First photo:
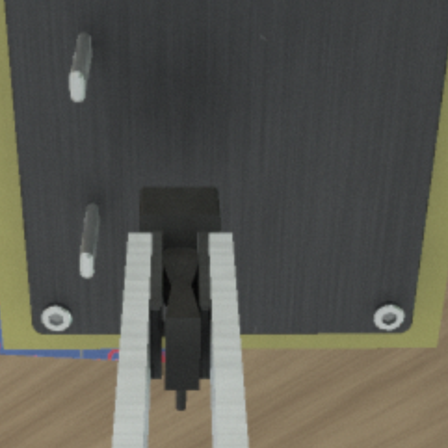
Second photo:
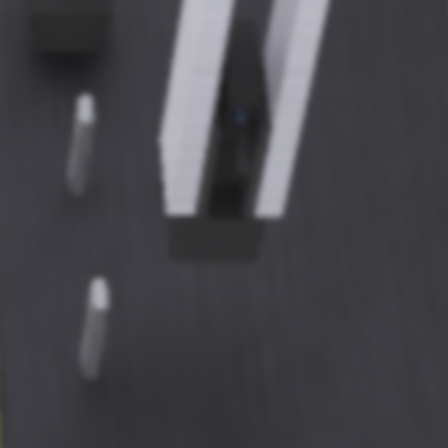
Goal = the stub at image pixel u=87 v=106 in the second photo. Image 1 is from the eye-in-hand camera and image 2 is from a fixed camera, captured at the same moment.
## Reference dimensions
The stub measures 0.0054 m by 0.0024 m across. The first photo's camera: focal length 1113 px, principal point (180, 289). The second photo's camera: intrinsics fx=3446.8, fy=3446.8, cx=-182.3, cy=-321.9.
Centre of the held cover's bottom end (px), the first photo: (178, 228)
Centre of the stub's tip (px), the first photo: (76, 88)
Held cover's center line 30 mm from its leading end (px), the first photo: (181, 320)
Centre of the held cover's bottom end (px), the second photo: (209, 220)
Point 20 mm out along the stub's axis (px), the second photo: (98, 26)
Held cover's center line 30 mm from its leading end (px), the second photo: (234, 93)
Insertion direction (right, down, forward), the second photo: [-0.03, 0.70, 0.71]
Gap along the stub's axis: 4.1 mm
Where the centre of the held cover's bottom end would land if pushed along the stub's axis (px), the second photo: (206, 236)
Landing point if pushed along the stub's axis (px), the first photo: (178, 217)
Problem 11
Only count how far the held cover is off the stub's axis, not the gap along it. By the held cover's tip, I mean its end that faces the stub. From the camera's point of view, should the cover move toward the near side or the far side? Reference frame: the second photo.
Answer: Toward the far side.
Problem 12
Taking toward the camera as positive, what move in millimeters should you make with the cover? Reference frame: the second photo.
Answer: -20.4 mm
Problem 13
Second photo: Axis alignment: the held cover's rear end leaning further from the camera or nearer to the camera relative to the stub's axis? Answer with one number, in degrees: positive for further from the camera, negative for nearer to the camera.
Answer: 2
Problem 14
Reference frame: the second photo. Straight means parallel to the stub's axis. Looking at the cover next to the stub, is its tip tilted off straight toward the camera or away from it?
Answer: Its tip is tilted off toward the camera.
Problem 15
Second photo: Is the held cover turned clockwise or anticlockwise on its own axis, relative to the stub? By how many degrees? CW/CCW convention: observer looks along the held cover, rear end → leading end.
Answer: 0°
